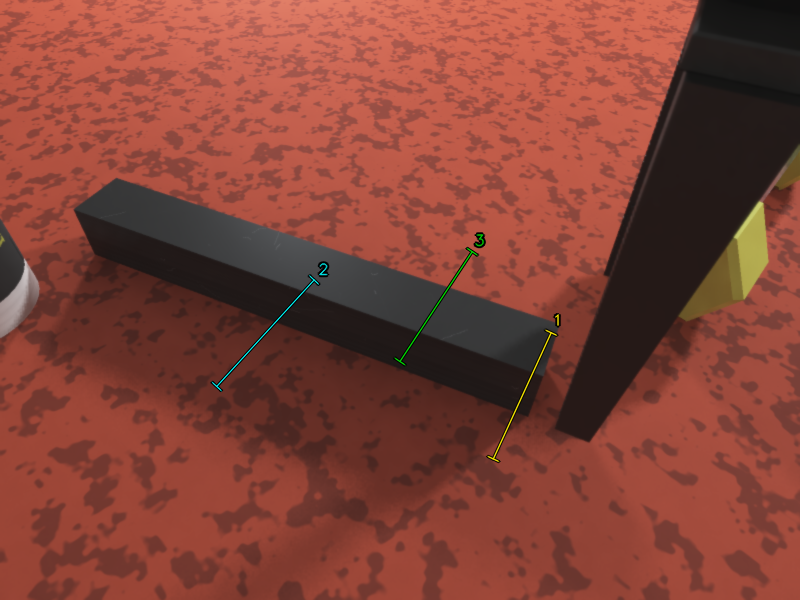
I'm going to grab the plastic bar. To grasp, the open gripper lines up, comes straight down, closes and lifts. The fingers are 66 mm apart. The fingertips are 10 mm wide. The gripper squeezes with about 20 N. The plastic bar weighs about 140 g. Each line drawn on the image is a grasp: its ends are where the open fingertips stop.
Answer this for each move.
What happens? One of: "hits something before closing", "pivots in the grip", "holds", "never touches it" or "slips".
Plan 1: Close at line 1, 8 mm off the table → holds
